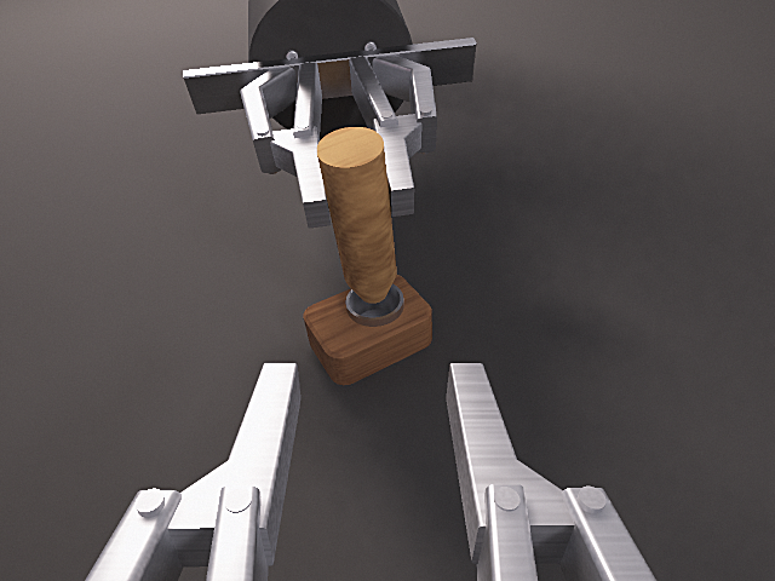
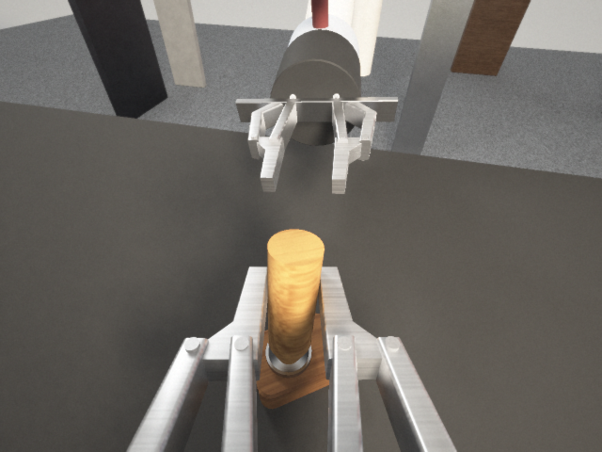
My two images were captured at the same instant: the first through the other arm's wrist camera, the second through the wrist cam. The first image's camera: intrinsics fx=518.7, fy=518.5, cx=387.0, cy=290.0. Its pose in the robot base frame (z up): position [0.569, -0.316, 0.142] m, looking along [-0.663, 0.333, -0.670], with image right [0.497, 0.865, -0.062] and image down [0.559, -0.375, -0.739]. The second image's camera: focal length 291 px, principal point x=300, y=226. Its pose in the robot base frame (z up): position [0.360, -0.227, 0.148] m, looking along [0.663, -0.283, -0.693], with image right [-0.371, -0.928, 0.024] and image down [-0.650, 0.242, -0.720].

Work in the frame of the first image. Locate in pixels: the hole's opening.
x=374, y=299
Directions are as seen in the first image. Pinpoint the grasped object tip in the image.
x=373, y=292
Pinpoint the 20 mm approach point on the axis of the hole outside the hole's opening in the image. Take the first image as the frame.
x=370, y=262
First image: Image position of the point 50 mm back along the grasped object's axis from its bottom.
x=359, y=202
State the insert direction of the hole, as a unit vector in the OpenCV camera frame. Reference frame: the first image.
[0.06, 0.74, 0.67]
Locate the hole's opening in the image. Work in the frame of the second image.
x=288, y=350
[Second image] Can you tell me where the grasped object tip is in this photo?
x=288, y=353
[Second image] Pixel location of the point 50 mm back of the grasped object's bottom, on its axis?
x=293, y=288
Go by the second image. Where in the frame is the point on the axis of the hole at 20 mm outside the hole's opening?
x=288, y=333
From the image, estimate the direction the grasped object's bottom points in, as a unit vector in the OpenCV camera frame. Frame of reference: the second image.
[-0.06, 0.81, 0.58]
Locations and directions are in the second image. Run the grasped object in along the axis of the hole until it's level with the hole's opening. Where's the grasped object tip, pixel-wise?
x=288, y=355
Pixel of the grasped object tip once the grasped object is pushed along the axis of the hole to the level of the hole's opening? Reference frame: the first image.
x=373, y=295
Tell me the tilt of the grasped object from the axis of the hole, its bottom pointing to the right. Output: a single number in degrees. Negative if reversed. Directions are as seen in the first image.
2
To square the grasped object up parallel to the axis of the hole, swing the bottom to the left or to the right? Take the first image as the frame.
Left
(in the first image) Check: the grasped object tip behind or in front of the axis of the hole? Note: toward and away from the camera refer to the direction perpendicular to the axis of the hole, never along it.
Behind
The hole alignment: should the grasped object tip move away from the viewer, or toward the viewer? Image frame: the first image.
Toward
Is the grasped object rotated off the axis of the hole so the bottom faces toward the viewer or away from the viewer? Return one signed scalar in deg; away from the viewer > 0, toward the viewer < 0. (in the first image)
8
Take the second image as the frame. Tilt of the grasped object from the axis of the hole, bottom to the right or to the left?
Left
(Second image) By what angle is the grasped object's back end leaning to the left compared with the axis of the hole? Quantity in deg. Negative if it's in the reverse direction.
-3
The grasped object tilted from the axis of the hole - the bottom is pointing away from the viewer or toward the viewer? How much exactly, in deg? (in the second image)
Toward, 8 degrees
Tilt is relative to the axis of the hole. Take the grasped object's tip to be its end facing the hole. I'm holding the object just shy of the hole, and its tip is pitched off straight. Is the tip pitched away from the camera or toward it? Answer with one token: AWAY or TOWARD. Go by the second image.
TOWARD
